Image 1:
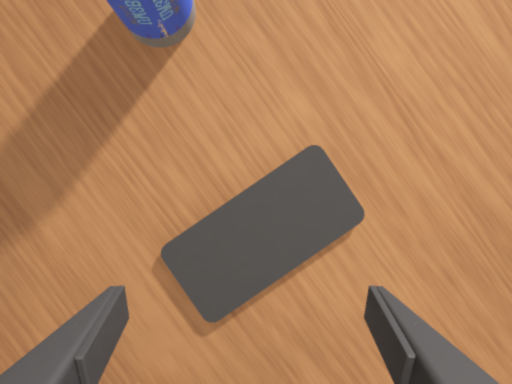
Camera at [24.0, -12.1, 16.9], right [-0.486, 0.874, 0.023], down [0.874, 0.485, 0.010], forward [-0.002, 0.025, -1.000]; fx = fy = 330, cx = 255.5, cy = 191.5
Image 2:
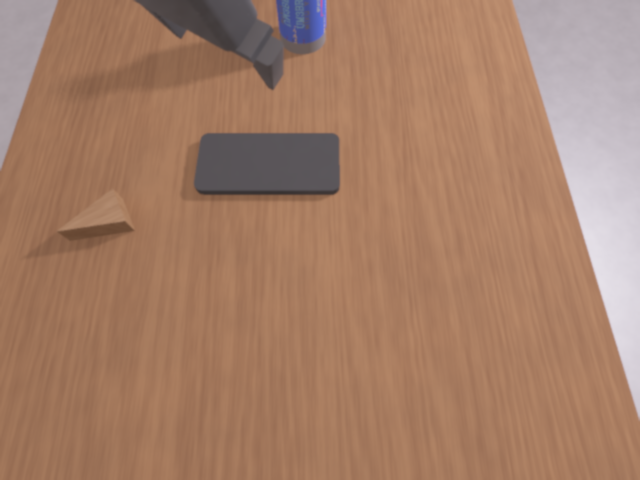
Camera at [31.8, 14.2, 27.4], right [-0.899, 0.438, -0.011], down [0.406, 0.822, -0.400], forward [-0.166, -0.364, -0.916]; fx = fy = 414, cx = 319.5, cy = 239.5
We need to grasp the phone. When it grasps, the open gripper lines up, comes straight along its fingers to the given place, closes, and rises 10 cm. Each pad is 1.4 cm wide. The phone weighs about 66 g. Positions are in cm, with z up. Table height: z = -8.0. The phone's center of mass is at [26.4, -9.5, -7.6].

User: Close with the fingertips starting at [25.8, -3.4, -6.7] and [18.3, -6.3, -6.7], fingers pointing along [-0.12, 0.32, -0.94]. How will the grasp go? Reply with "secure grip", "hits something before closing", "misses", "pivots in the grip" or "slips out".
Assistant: misses
